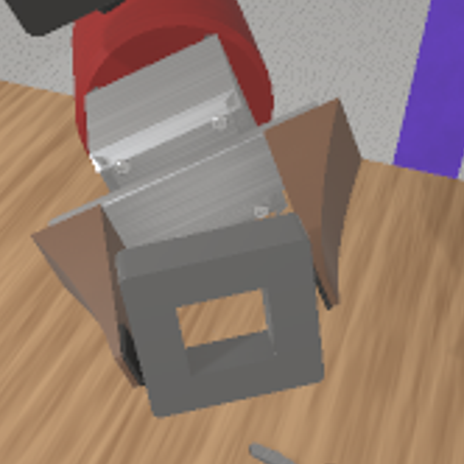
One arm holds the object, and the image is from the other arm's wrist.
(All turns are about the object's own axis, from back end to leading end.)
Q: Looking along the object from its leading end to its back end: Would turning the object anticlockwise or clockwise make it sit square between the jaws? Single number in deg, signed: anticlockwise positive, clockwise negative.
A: 14
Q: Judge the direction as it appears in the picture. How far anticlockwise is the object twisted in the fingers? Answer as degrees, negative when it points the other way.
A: -14
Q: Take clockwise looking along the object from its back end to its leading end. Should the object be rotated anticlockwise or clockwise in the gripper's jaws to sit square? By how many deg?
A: clockwise, 14°
